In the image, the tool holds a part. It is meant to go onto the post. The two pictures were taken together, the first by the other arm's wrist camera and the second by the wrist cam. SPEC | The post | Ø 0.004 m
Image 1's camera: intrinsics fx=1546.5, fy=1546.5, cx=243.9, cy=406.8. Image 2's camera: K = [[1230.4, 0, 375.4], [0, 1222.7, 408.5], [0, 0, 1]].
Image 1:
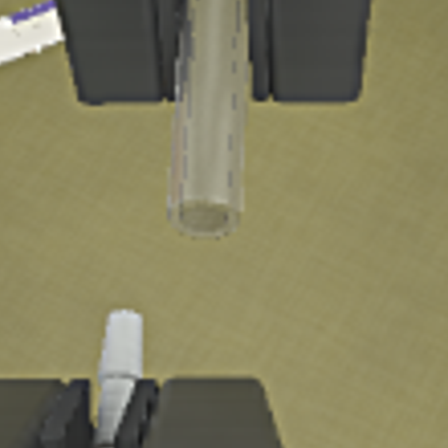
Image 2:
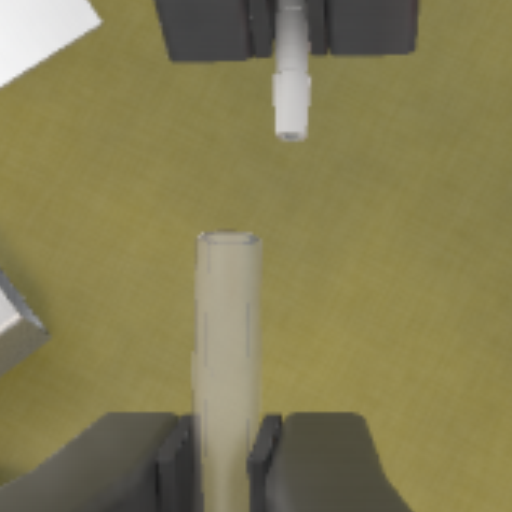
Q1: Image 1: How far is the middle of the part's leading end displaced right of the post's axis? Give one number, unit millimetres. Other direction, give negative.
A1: 6.4
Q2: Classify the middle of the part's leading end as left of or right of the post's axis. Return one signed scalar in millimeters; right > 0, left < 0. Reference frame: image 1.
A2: 6.4
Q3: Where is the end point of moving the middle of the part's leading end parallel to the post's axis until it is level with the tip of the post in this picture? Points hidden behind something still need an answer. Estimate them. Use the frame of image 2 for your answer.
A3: (230,137)
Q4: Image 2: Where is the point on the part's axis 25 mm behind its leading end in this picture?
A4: (225,474)
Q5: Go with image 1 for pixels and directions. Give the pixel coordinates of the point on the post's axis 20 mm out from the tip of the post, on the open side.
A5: (141,139)
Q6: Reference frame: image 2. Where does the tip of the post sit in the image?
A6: (291,136)
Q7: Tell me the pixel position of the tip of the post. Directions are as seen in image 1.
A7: (125,319)
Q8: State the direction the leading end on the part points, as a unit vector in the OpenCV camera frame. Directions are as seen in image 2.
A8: [0.00, -0.99, 0.11]
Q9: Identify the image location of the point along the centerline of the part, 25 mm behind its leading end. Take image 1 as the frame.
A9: (216,12)
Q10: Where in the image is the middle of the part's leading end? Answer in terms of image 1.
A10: (203,219)
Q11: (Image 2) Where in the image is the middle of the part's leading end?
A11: (229,238)
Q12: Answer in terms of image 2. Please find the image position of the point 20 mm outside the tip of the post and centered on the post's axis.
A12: (289,322)
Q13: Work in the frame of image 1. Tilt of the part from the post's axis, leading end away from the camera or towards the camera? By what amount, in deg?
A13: 0.0°
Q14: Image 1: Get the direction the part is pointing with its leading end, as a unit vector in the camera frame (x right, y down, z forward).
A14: [-0.04, 0.89, -0.46]
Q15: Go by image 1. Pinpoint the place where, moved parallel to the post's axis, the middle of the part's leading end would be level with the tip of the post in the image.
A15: (197,321)
